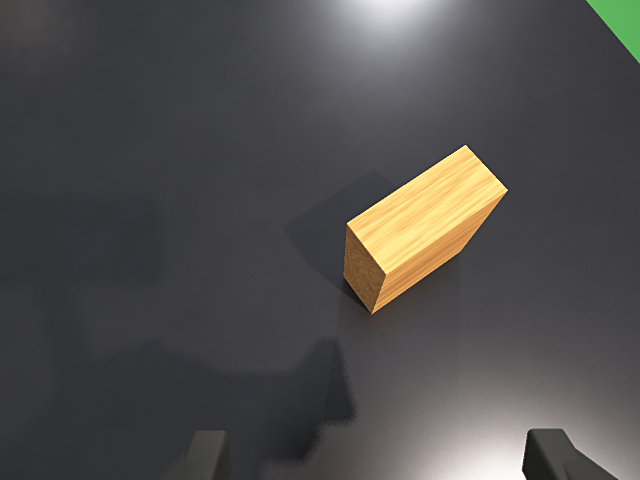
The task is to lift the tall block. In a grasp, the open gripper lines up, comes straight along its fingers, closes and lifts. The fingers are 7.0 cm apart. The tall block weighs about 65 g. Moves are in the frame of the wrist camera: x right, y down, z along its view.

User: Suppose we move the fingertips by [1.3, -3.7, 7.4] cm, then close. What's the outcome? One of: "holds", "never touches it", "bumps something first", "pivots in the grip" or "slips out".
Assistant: slips out
